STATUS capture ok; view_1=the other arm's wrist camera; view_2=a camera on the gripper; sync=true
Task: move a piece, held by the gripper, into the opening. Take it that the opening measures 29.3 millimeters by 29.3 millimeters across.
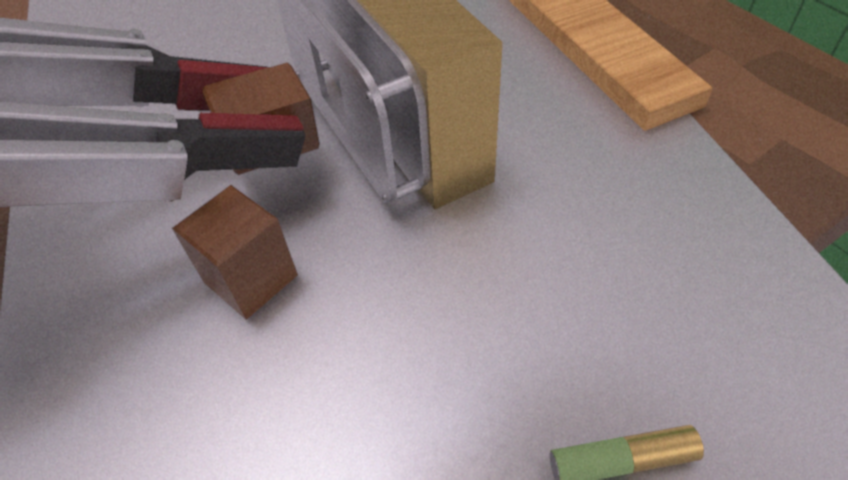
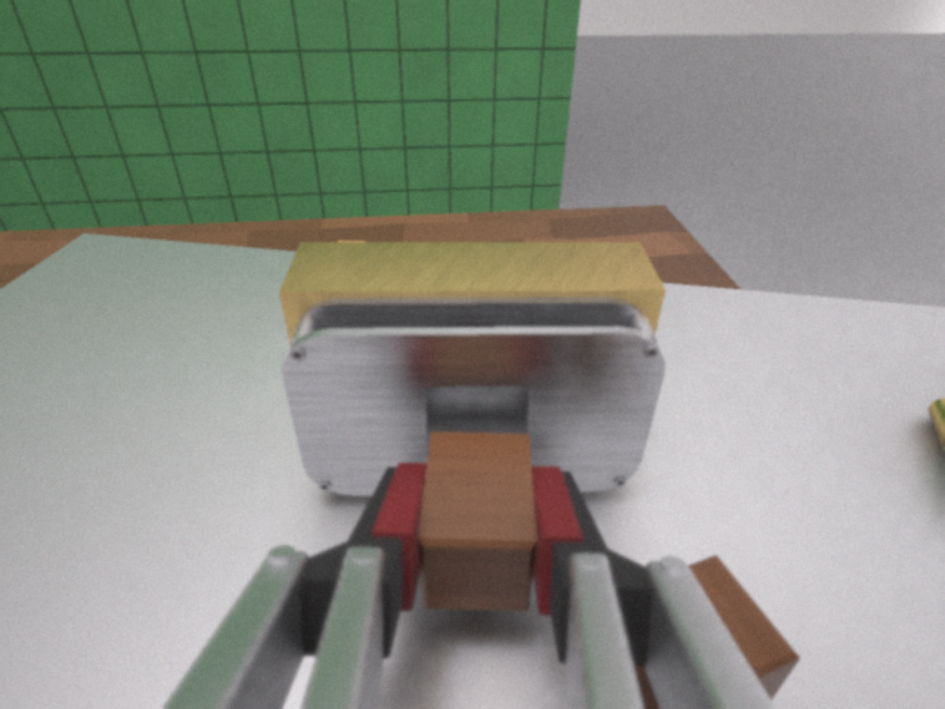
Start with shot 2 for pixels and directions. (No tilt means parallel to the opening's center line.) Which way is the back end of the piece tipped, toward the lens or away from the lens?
Toward the lens
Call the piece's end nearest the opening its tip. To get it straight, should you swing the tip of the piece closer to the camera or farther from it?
closer
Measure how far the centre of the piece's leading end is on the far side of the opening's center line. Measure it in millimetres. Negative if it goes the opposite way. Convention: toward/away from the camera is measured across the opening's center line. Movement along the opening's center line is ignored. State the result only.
+4.0
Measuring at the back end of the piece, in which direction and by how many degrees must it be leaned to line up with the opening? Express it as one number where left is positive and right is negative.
-3°
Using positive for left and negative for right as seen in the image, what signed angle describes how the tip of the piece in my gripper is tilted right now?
-3°
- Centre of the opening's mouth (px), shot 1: (329, 87)
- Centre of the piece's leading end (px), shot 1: (306, 104)
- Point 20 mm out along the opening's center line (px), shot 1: (283, 104)
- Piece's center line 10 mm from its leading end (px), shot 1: (282, 112)
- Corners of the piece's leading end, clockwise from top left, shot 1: (291, 65), (311, 98), (320, 143), (301, 110)
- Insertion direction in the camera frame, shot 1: [0.87, -0.41, 0.26]
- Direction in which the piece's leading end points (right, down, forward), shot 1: [0.90, -0.35, 0.26]
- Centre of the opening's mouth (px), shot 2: (477, 425)
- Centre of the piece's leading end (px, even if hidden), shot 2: (479, 464)
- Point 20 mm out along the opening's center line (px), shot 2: (479, 479)
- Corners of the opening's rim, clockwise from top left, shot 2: (424, 386), (531, 385), (525, 459), (427, 461)
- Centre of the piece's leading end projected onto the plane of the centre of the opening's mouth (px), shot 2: (477, 435)
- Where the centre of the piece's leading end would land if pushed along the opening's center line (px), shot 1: (331, 95)
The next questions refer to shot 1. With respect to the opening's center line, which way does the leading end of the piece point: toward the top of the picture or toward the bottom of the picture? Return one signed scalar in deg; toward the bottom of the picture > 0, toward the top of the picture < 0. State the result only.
+4
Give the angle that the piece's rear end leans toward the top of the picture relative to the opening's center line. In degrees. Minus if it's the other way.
+4
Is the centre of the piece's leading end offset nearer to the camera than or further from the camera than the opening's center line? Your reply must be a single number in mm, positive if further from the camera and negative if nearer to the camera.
+2.4
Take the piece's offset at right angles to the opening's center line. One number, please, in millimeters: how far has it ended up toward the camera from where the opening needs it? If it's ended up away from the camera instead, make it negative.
-2.4 mm
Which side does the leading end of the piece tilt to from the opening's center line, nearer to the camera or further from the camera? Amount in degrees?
Nearer, 1 deg
